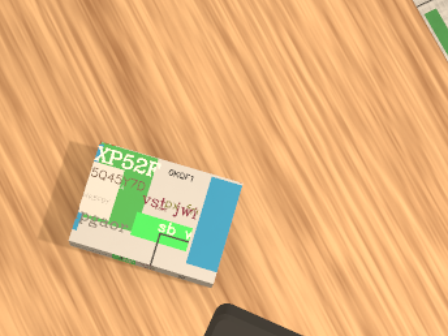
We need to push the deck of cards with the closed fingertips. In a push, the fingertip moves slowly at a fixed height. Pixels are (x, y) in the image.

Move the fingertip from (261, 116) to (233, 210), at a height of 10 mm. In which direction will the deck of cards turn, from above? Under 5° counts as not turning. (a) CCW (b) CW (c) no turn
b
